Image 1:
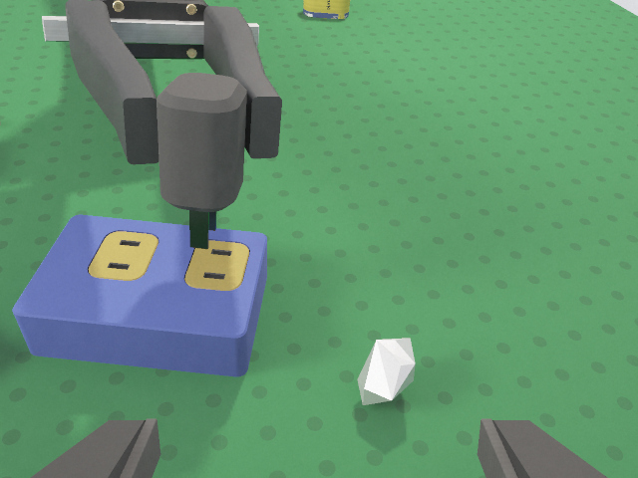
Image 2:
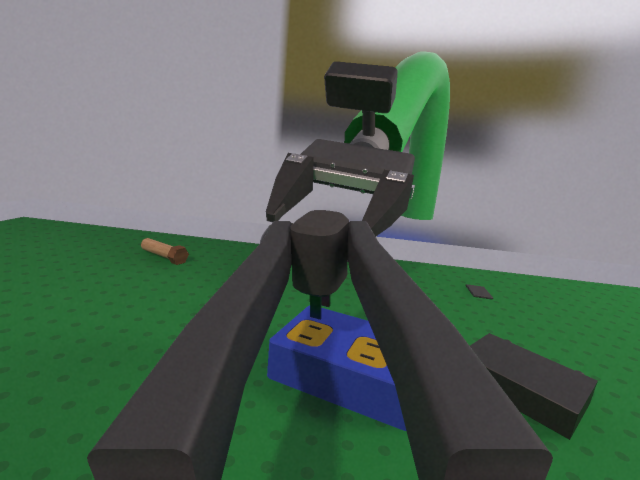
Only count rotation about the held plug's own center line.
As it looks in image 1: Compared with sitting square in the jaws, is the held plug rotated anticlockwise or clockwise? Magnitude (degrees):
23.1° clockwise
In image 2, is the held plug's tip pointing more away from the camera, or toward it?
Away
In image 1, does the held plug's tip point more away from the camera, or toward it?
Away
